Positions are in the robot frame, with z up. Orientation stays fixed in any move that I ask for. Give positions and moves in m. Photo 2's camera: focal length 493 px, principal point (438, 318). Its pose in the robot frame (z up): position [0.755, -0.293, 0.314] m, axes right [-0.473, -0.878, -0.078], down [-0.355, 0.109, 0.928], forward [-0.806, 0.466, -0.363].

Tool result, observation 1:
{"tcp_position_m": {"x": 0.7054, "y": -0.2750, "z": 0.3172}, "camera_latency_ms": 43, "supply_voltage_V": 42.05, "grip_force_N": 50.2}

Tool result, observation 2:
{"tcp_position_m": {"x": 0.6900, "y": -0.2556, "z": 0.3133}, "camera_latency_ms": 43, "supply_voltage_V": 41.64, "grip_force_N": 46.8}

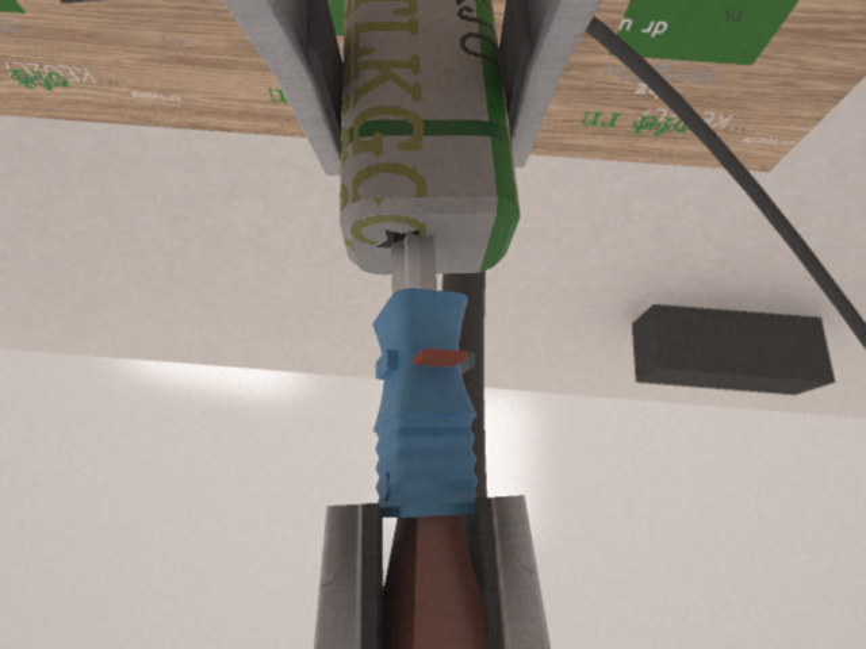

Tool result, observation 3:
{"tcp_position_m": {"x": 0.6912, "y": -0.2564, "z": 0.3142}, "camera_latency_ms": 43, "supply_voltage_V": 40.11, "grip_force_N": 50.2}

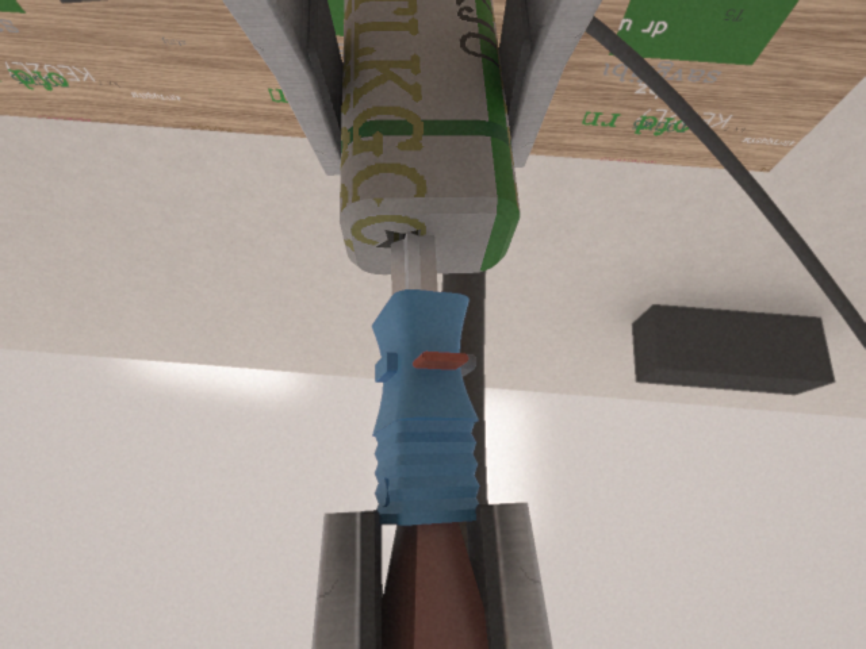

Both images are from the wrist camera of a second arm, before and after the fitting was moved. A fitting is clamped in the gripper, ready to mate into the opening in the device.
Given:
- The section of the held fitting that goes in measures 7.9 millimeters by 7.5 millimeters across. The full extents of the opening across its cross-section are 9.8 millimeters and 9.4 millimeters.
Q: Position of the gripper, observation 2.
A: {"x": 0.6900, "y": -0.2556, "z": 0.3133}

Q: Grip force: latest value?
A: 50.2 N
